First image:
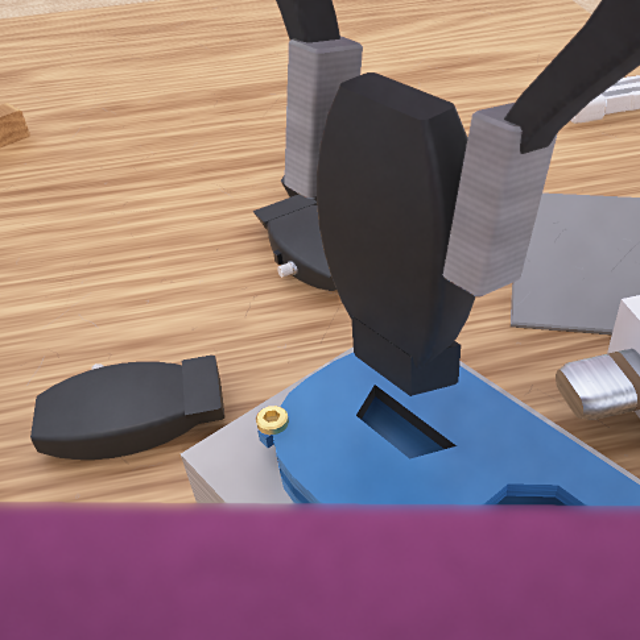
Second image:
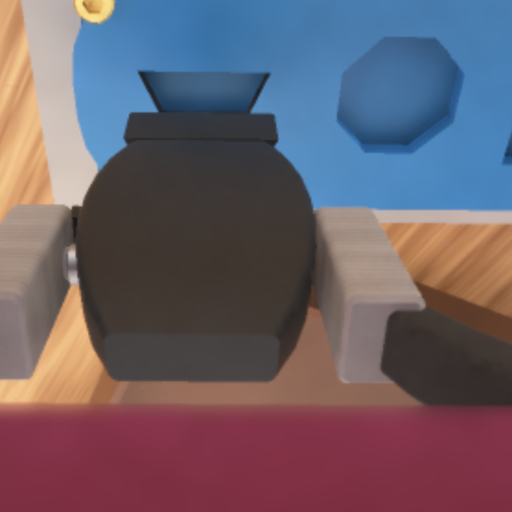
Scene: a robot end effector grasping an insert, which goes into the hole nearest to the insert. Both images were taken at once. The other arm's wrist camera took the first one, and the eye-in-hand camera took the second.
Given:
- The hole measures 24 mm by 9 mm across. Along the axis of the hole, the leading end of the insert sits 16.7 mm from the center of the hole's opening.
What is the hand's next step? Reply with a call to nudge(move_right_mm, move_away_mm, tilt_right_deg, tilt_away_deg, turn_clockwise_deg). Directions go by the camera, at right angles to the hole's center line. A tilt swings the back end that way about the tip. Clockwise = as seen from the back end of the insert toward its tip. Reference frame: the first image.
nudge(0.0, 0.0, 0, 0, 0)
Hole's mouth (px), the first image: (398, 425)
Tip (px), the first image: (397, 365)
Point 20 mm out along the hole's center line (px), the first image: (397, 352)
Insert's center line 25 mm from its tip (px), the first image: (396, 255)
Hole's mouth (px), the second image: (204, 96)
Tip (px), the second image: (202, 135)
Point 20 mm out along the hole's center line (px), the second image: (202, 144)
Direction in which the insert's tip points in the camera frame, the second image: [0.00, -0.62, 0.79]
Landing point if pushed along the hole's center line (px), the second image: (204, 96)
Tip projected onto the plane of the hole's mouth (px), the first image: (398, 425)
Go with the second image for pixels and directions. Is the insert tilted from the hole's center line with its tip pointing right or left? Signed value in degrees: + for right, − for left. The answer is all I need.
0
